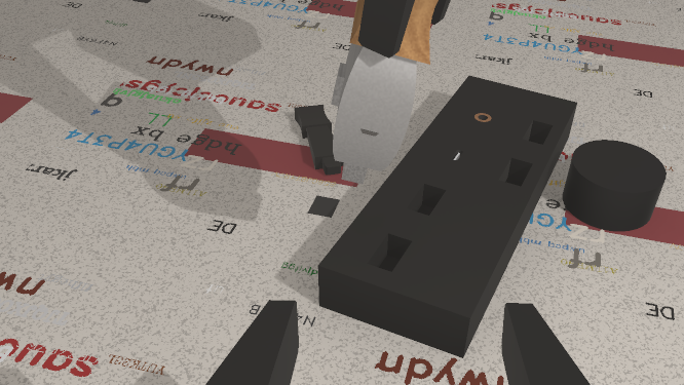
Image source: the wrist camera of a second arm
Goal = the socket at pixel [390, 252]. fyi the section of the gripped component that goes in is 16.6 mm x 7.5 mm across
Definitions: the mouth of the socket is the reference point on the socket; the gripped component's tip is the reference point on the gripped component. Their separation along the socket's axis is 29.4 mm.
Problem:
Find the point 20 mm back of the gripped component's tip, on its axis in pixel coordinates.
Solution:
[367, 119]
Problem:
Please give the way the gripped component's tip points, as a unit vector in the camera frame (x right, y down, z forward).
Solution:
[-0.27, 0.74, 0.61]
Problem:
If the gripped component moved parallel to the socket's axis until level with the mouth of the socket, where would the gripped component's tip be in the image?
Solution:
[352, 233]
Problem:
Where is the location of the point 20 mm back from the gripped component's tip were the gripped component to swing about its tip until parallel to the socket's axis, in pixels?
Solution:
[354, 119]
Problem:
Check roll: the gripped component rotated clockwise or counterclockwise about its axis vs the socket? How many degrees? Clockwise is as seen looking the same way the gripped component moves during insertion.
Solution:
22.2° counterclockwise
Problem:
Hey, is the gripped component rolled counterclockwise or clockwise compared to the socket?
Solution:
counterclockwise
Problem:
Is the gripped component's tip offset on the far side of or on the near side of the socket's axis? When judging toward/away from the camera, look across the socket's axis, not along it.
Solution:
far side
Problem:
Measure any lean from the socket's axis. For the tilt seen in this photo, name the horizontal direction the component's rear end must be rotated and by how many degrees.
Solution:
Left, 12.3°
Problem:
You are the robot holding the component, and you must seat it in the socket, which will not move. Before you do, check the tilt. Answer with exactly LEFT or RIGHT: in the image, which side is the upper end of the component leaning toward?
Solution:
RIGHT
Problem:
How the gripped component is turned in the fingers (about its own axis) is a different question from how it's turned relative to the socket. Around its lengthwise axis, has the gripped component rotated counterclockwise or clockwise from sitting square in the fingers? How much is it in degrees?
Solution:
22.2° counterclockwise
